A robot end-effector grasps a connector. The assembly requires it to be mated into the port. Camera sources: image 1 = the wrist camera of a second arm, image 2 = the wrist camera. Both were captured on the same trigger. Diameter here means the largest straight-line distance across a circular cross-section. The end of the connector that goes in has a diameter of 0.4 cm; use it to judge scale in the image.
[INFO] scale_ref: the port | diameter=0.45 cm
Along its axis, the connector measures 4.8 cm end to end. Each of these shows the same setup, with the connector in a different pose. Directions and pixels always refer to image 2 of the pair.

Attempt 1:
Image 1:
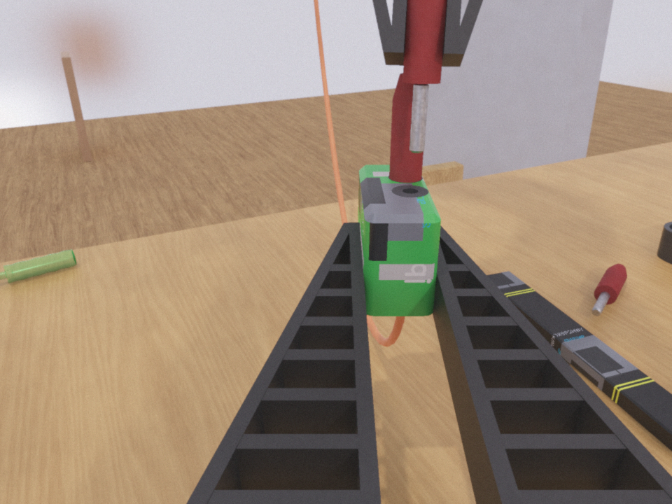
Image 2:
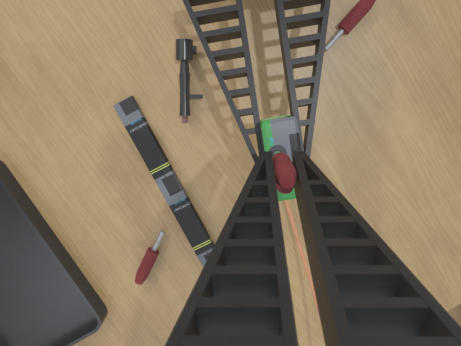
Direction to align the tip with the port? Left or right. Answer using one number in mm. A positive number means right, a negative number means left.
1

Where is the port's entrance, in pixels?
(277, 154)

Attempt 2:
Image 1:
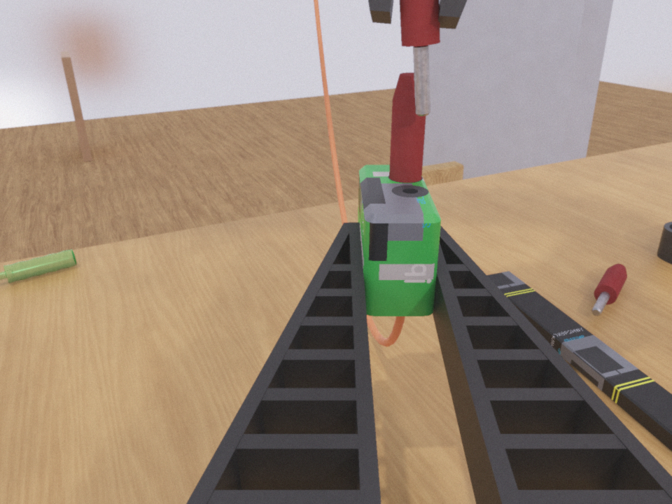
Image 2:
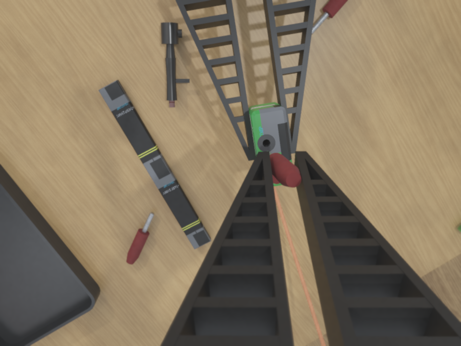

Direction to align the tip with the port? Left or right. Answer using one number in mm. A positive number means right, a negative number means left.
2

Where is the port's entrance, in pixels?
(266, 143)
